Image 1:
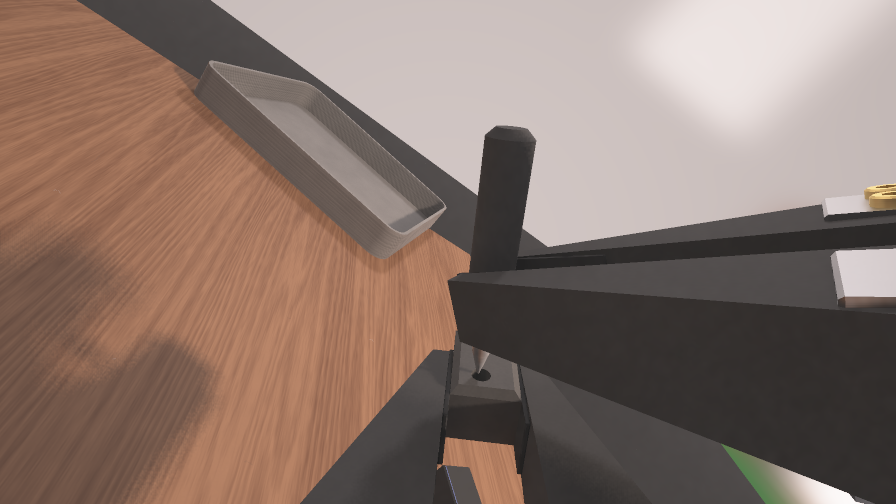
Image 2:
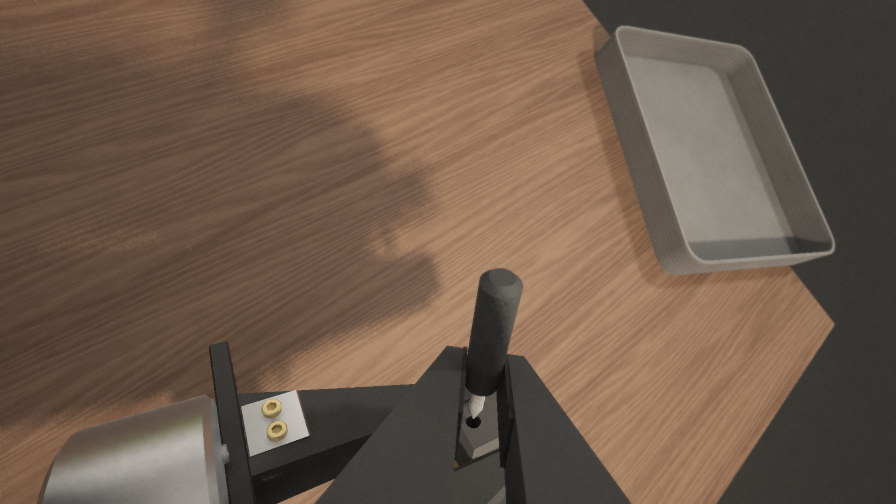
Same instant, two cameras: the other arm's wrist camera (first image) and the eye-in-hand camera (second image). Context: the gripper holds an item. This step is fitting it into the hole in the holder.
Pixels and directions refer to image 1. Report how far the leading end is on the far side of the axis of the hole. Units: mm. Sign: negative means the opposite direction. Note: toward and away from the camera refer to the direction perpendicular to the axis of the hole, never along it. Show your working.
Image 1: leading end at (477, 372), hole at (481, 374)
Image 2: leading end at (473, 417), hole at (473, 420)
Let g be the gap along the axis, d the offset away from image 1's camera, and s the offset to the right in image 1
s ≈ -0.8 mm
In image 1 it looks 0.4 mm out along the axis: 0.79 g + 0.61 d = 0.4
In image 2 it looks -0.1 mm across the axis (right is positive): 0.81 d + 0.59 s = -0.1
Solving: g = 0.2 mm, d = 0.5 mm
=> +0.5
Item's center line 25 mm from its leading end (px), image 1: (489, 286)
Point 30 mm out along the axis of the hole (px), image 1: (495, 269)
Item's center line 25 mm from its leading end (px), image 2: (483, 371)
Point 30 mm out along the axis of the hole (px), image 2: (484, 363)
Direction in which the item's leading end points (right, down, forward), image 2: [-0.07, 0.78, 0.62]
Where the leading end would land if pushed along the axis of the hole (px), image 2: (473, 418)
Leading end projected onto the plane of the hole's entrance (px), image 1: (477, 373)
